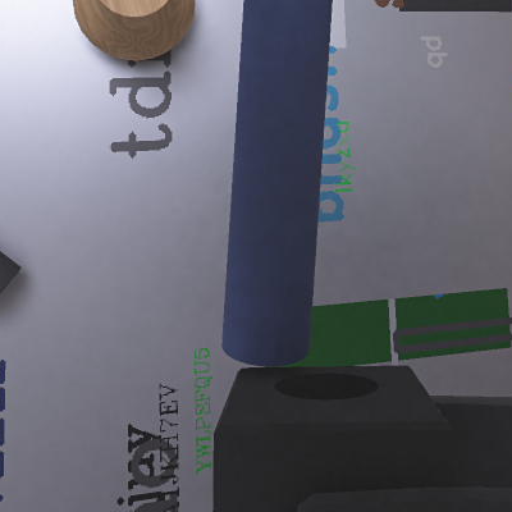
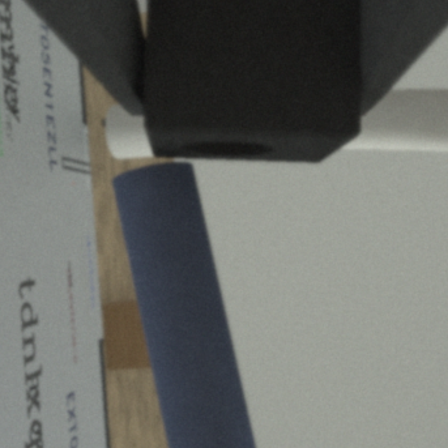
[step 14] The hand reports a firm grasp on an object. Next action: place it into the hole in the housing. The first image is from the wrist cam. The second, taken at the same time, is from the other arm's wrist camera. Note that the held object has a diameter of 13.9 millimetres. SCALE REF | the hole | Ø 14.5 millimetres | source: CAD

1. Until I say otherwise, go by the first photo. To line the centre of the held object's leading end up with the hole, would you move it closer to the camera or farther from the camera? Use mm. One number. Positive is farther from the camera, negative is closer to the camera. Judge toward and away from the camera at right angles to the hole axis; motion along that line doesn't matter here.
-12.2
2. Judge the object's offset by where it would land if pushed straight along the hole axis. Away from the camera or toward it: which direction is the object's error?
Away from the camera.
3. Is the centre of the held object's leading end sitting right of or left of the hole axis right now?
left
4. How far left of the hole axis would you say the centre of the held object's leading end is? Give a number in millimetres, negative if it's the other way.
+8.9
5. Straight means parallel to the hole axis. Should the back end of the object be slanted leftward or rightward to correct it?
It should be slanted leftward.
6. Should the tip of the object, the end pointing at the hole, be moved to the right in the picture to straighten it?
Yes
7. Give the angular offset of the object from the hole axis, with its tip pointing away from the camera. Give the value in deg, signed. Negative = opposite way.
+14
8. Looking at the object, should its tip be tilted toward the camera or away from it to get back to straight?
toward
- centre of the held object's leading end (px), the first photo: (265, 345)
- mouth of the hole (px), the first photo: (326, 385)
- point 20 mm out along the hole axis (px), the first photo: (323, 237)
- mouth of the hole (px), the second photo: (228, 149)
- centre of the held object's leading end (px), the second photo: (152, 173)
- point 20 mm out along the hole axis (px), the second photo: (225, 276)
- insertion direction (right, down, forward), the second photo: [0.02, -1.00, 0.03]
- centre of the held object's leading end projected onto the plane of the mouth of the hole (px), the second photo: (153, 154)
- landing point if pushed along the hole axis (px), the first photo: (265, 366)
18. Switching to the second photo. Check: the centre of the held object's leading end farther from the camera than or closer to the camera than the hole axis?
farther
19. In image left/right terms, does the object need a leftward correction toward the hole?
No
